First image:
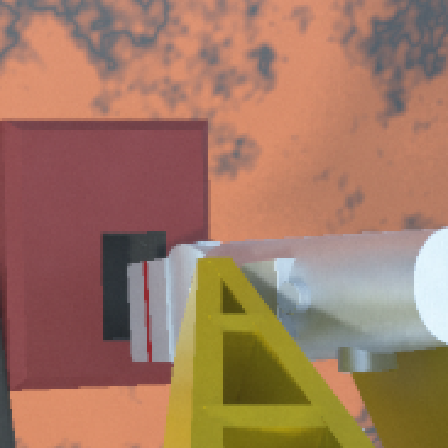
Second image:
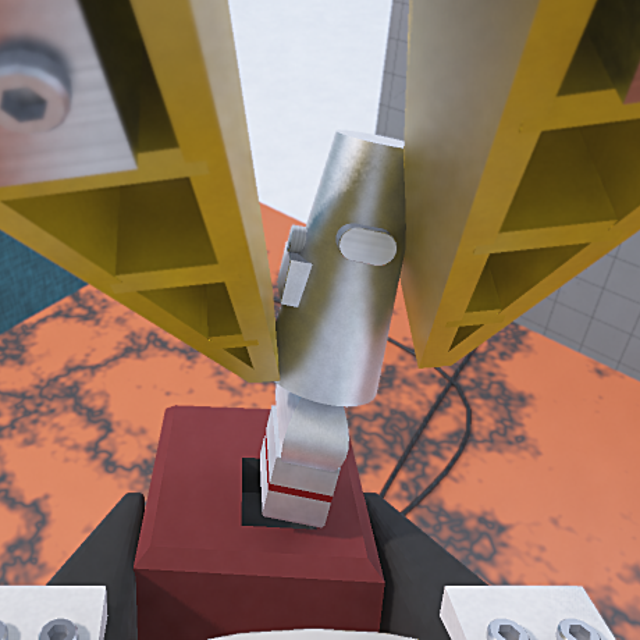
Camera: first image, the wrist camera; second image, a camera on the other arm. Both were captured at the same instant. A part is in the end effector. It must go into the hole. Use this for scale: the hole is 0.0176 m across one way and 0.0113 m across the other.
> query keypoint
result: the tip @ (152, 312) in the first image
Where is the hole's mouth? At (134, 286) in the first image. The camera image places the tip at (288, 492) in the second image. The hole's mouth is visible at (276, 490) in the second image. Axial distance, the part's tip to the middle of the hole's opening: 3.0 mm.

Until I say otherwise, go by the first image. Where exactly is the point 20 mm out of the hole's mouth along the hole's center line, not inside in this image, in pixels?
(194, 283)
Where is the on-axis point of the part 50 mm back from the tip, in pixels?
(415, 289)
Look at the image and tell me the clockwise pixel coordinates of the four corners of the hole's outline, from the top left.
(101, 232), (166, 231), (168, 339), (103, 341)
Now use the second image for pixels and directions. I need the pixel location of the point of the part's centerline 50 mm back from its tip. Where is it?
(370, 177)
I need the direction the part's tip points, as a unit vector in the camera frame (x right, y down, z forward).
[-0.18, 0.94, 0.29]
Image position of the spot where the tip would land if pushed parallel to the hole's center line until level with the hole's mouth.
(288, 508)
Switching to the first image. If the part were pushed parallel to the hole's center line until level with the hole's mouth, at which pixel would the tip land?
(144, 312)
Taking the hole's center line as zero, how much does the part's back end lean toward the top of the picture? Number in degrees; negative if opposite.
3
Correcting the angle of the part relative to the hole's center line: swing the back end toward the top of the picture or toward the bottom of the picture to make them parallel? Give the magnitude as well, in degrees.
down, 3 degrees
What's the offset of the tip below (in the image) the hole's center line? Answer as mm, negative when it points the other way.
4.3
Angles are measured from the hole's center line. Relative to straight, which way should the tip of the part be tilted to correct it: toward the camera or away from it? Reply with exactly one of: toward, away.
away
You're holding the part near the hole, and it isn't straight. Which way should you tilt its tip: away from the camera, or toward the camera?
away
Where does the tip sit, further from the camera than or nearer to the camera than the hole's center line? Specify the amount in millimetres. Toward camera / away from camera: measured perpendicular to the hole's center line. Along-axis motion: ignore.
further, 1.6 mm
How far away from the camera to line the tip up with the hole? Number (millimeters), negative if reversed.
-1.6
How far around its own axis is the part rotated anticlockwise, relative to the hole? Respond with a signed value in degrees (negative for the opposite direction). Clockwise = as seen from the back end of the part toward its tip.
0
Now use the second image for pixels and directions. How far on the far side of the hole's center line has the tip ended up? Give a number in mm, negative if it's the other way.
-4.2
